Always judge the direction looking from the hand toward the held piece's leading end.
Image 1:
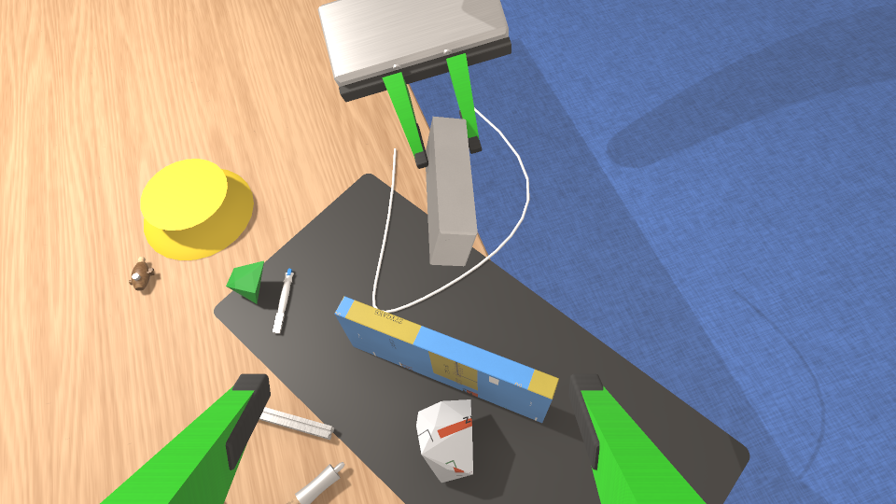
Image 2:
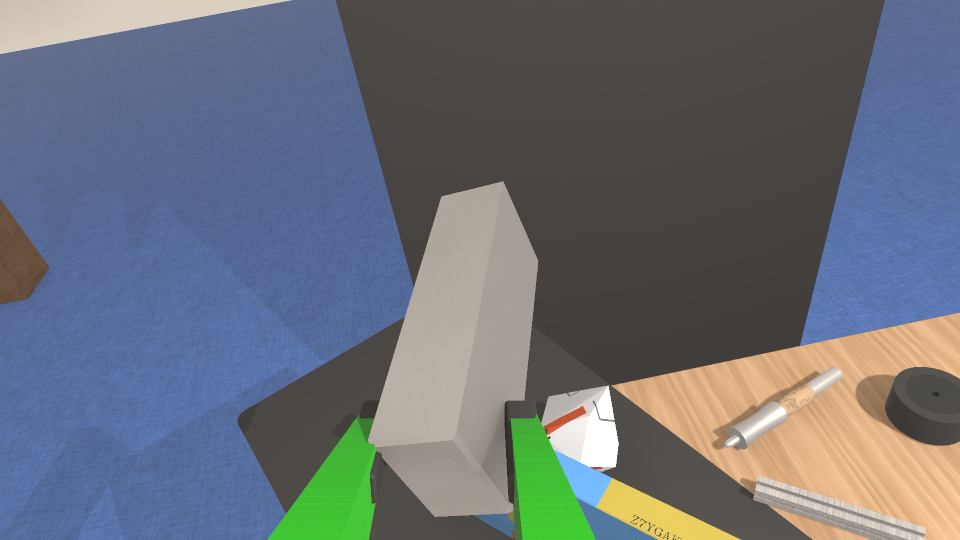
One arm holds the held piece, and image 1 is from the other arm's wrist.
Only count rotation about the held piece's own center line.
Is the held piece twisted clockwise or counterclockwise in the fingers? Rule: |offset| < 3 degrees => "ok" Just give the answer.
counterclockwise

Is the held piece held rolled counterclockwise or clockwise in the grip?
counterclockwise
